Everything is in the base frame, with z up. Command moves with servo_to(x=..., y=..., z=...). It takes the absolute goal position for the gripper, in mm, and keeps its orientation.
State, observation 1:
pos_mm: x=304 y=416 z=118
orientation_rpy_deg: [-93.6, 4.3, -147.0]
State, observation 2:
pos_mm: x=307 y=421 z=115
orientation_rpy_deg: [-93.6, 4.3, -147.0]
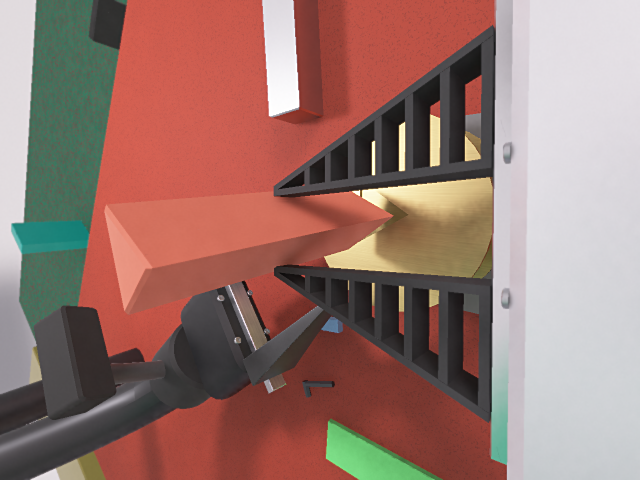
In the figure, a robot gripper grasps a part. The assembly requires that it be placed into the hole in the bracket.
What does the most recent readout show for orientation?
[-93.6, 4.3, -147.0]
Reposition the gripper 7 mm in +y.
servo_to(x=307, y=428, z=115)
